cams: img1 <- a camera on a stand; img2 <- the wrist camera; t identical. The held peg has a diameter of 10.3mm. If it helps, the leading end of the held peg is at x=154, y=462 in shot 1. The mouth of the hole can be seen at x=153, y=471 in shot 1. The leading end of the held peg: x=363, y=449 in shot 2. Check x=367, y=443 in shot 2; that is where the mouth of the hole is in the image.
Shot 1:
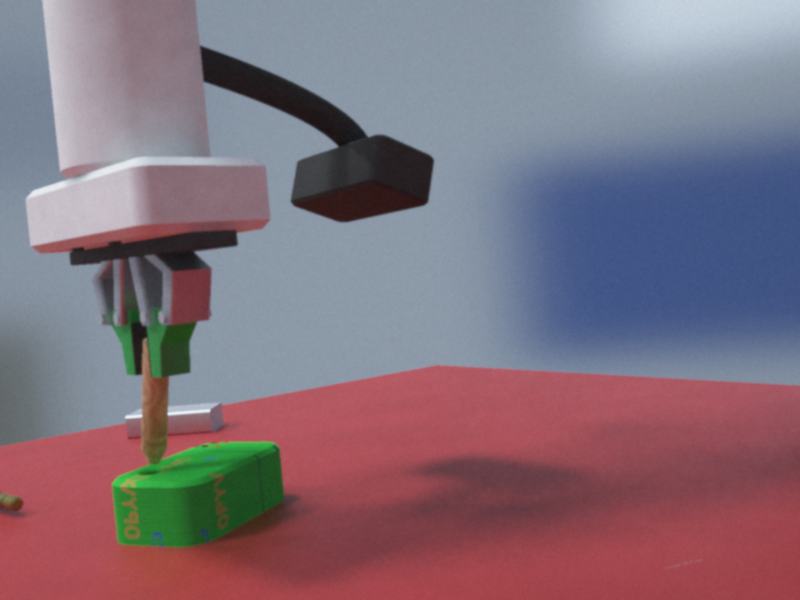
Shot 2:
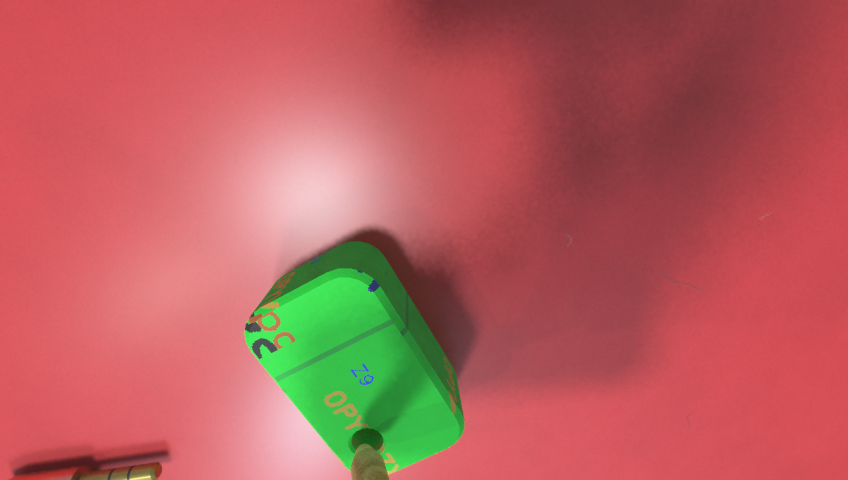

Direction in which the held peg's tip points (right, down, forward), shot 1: [-0.09, 0.96, 0.27]
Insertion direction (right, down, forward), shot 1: [0.09, 1.00, 0.04]
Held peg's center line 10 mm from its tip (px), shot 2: x=369, y=476
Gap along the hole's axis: 3.5 mm
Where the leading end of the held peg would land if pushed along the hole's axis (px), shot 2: x=364, y=440
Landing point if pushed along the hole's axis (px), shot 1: x=154, y=470

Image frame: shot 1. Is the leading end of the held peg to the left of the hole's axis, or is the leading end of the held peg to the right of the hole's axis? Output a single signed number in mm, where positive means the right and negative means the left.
+0.6

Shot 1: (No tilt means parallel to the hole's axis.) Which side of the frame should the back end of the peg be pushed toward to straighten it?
Left

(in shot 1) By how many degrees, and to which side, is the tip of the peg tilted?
6° to the left

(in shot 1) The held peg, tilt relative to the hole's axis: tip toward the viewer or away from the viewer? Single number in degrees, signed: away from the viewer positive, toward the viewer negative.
+16

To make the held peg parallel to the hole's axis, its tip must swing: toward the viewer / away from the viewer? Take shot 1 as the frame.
Toward

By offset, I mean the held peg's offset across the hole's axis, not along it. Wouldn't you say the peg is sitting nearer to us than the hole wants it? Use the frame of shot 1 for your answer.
No

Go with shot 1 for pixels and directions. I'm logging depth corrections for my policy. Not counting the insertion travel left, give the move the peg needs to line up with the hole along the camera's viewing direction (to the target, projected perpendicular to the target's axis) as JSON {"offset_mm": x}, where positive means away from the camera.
{"offset_mm": -1.1}
